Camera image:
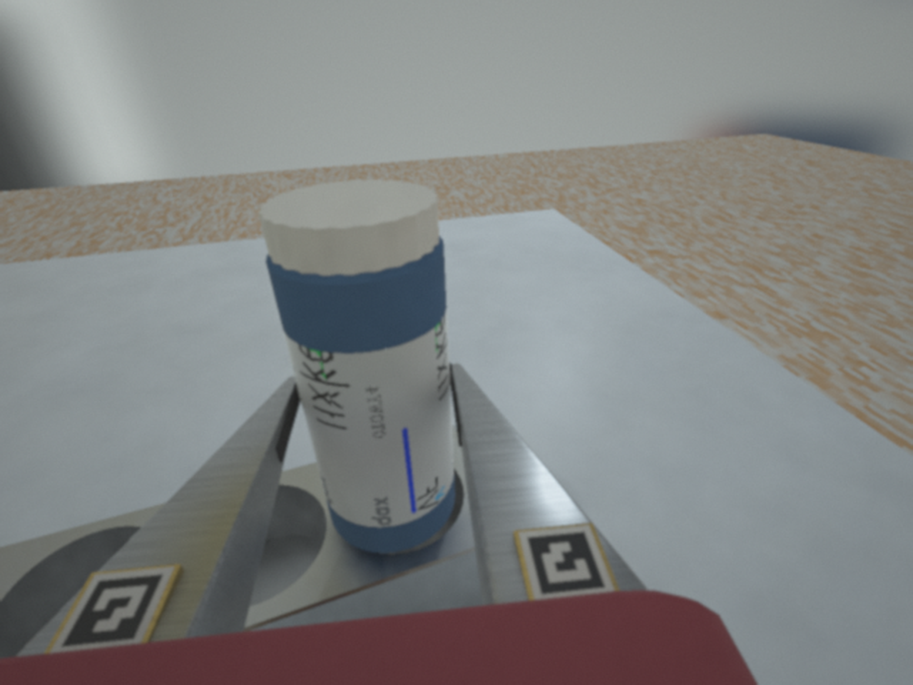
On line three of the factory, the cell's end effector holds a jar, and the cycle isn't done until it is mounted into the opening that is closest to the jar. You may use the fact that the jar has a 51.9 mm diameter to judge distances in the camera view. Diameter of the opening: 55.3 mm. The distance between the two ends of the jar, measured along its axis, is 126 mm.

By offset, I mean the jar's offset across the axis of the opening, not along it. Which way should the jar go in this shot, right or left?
It should go right.
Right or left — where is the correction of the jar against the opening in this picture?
Right
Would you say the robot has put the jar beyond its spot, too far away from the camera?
No
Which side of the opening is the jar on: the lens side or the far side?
the lens side
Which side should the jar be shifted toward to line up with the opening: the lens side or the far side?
the far side
